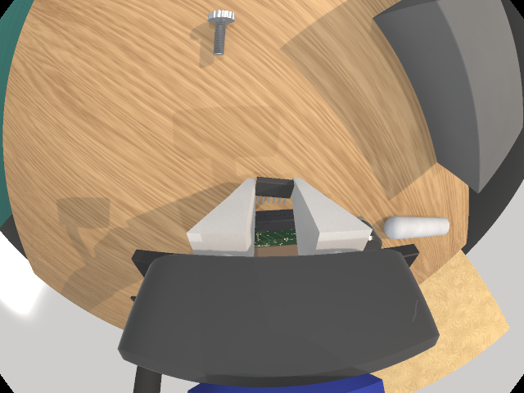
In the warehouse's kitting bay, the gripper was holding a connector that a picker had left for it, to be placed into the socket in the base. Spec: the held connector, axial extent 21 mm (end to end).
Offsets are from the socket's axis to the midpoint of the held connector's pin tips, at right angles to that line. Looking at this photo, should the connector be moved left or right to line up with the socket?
It should be moved right.
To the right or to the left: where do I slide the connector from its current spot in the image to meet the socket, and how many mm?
To the right, 4.4 mm
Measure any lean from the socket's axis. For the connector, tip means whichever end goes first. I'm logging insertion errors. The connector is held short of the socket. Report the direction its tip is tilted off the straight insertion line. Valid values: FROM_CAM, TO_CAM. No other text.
FROM_CAM
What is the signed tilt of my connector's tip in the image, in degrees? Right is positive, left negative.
-8.1°
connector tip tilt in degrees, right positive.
-8.1
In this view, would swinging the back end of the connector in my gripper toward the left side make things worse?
No
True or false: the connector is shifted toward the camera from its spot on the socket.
True
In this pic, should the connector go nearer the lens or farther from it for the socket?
Farther
